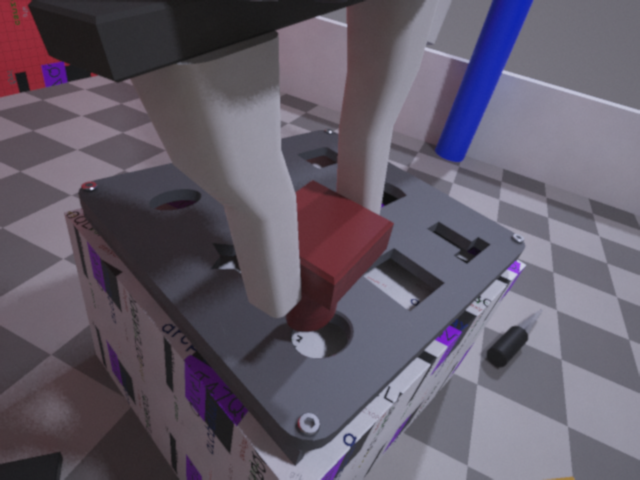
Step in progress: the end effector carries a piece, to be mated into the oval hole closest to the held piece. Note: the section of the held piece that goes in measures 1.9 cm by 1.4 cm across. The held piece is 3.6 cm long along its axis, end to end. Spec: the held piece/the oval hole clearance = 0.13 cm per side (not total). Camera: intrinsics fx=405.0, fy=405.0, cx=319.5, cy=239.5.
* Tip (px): (311, 308)
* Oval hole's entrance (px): (322, 331)
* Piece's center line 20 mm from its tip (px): (316, 266)
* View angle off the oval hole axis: 41 degrees
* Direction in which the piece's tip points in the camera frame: [-0.09, 0.70, 0.71]
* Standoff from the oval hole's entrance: 8.0 mm
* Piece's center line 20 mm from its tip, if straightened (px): (324, 260)
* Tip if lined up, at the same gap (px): (327, 315)
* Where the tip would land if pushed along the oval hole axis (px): (307, 325)

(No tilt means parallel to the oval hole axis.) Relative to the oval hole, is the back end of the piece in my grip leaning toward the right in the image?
No

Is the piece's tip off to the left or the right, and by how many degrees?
The right, 4°

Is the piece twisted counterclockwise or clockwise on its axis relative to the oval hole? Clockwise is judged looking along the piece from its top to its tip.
Counterclockwise

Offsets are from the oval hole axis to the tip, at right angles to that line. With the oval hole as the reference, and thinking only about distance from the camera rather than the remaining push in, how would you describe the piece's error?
Further from the camera than the target

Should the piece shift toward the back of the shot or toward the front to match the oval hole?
Toward the front

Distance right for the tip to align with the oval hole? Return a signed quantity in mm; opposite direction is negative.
5.3

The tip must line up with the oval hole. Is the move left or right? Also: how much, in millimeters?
Right, 5.3 mm

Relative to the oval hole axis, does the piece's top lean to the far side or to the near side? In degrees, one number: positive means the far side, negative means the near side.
-9

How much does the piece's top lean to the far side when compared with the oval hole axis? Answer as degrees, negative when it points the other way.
-9

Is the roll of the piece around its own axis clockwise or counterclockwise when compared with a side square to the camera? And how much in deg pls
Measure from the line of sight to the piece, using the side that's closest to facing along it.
Clockwise, 32 degrees
